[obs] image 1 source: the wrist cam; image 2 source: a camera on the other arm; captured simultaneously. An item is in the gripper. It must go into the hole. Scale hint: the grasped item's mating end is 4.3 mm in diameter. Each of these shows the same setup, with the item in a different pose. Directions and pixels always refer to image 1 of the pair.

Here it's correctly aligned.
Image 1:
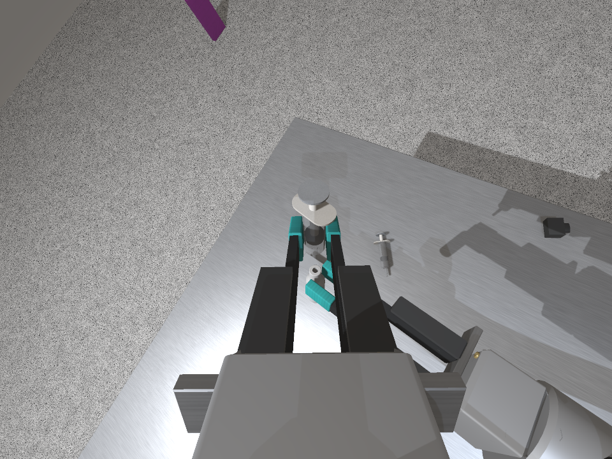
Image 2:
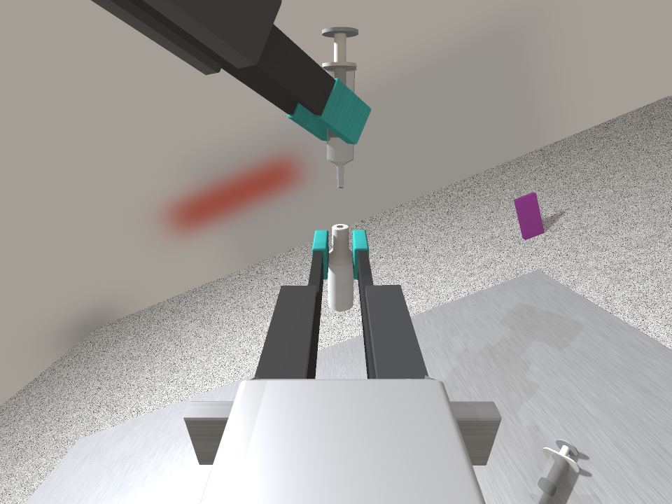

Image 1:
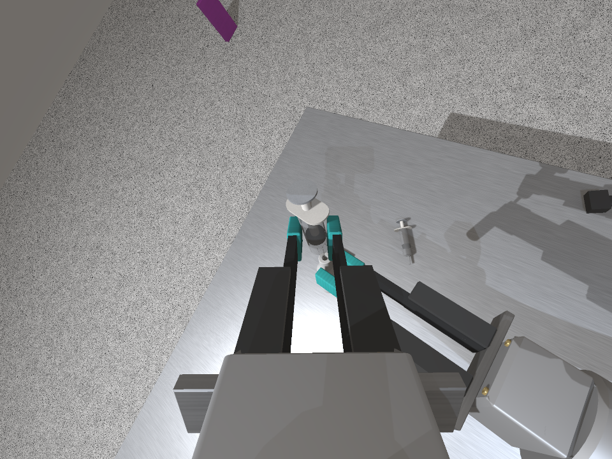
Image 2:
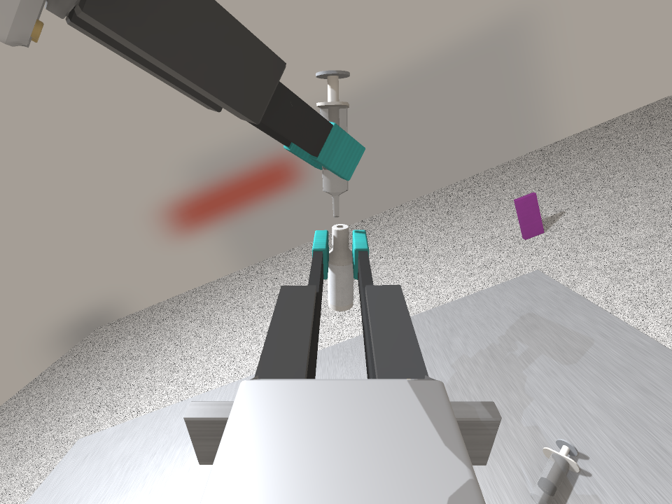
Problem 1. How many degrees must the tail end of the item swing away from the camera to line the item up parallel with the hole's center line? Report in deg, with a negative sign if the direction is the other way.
-2
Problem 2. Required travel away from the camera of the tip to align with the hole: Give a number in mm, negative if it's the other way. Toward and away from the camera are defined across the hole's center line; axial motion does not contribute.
2.2
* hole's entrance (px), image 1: (324, 257)

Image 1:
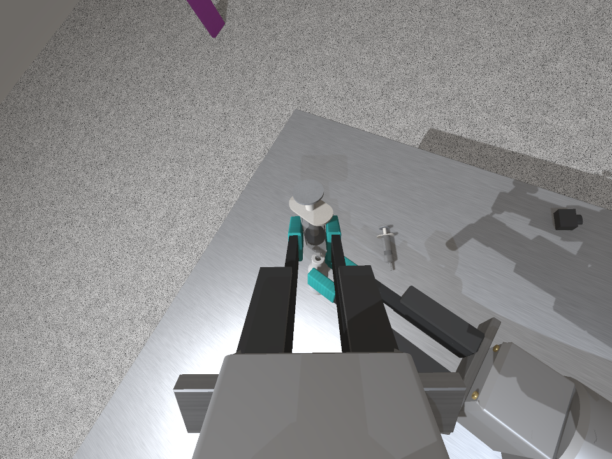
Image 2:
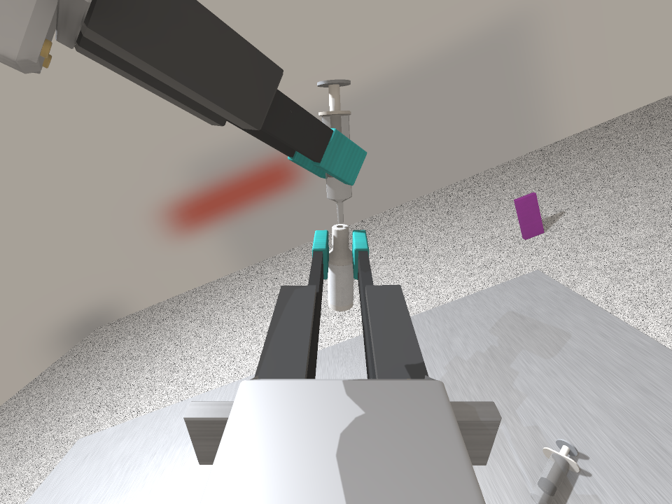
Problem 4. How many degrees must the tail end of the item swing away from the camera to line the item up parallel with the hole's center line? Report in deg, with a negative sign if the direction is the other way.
0
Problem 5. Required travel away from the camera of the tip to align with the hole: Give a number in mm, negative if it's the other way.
0.0
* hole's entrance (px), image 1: (318, 258)
